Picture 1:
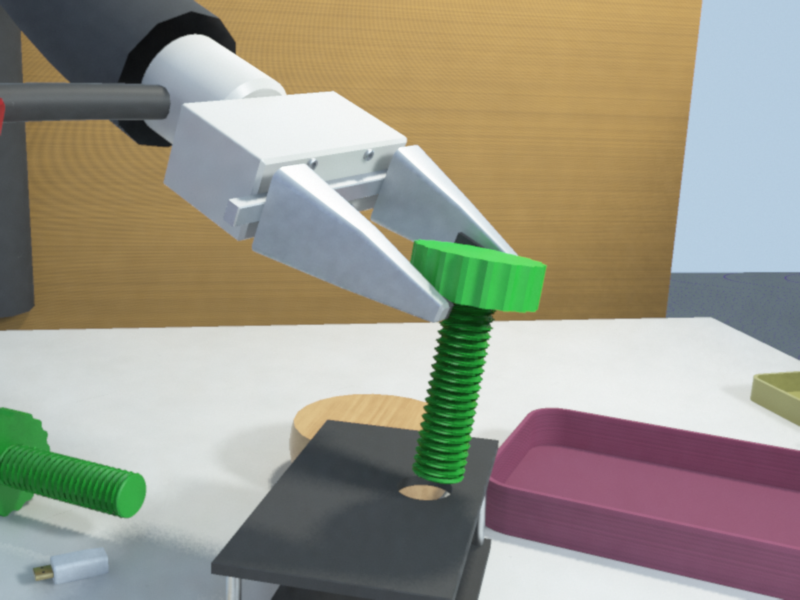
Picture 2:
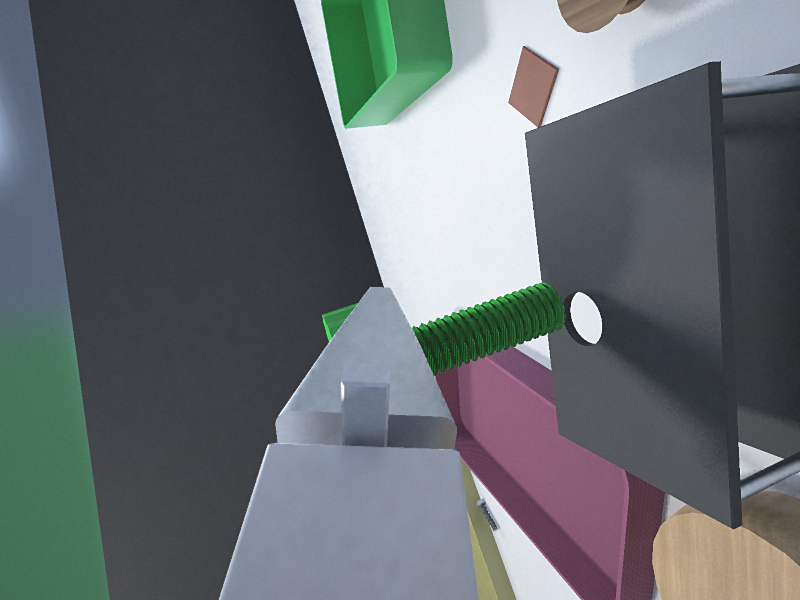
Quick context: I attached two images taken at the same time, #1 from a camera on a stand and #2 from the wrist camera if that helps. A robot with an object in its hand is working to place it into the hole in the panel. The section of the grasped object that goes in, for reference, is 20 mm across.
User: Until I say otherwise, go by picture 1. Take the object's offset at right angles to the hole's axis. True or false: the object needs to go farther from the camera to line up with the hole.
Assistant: True
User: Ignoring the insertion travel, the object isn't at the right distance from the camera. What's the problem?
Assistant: It's too close to the camera.
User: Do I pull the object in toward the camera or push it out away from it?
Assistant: Push it out away from the camera, 7.4 mm.
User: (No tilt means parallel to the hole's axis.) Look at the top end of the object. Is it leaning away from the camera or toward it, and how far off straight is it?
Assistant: Away from the camera, 6 degrees
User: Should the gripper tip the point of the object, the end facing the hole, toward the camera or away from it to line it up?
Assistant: Away from it
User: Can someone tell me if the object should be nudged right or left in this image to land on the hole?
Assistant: It should be nudged left.
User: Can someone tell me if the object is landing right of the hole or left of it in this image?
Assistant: It's landing right of it.
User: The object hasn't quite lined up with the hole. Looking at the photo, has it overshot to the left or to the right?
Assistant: It has overshot to the right.
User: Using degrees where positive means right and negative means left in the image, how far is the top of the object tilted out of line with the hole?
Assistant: 7°
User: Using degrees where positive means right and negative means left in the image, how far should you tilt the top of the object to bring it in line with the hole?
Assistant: -7°
